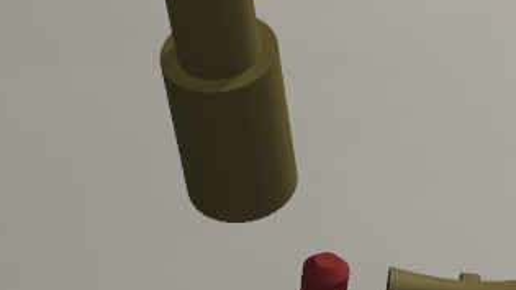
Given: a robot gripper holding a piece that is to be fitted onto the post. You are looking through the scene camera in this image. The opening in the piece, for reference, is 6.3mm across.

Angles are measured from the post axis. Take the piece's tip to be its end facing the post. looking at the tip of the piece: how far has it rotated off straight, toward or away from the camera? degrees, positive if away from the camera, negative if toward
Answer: +9°
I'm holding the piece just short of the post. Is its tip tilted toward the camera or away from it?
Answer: Away from the camera.
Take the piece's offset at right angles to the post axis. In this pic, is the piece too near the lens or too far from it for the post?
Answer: Too near
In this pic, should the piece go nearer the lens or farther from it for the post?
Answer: Farther
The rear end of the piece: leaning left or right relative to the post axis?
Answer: Left
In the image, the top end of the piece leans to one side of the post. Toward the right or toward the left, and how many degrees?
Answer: Toward the left, 10°
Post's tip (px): (327, 260)
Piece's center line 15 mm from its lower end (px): (226, 94)
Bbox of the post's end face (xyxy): [315, 252, 339, 268]
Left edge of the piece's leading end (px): (188, 184)
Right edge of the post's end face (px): (339, 261)
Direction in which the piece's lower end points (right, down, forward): [0.08, 0.71, 0.70]
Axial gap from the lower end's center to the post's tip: 11.4 mm
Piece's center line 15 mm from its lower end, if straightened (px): (251, 81)
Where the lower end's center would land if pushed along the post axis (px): (236, 255)
